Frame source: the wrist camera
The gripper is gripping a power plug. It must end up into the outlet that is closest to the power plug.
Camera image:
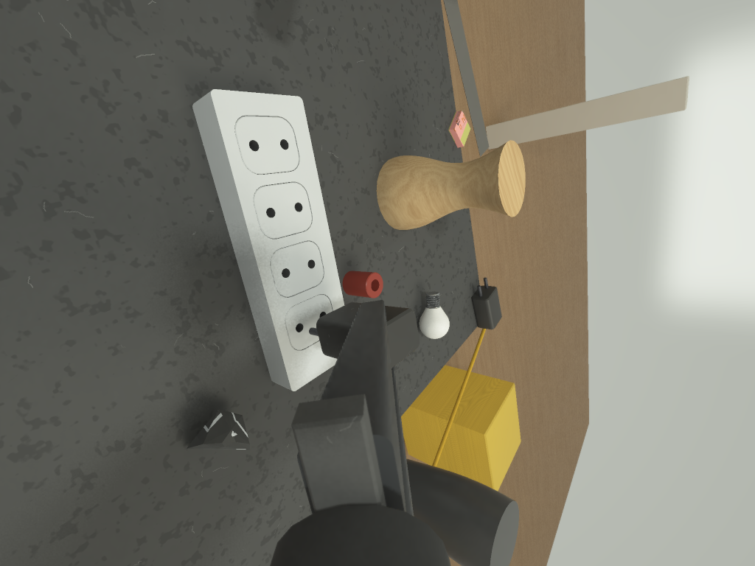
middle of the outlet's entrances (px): (311, 321)
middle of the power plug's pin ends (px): (323, 324)
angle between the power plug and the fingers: 49 deg
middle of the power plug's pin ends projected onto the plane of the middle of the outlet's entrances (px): (316, 323)
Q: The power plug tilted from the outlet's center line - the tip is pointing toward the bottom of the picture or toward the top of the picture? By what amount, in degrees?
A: 1 deg down
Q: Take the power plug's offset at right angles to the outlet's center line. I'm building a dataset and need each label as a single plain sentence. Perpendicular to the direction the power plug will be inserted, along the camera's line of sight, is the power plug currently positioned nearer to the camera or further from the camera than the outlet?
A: It is positioned further from the camera.
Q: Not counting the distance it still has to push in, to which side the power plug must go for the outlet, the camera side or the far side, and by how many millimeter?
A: To the camera side, 4.5 mm.
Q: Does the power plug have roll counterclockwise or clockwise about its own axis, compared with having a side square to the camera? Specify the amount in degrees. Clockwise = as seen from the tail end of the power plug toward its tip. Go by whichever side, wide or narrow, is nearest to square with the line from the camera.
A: 32 deg counterclockwise
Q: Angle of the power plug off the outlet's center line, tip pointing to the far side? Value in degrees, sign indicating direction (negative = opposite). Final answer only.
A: 2
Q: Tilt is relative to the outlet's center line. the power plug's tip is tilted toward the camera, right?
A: no
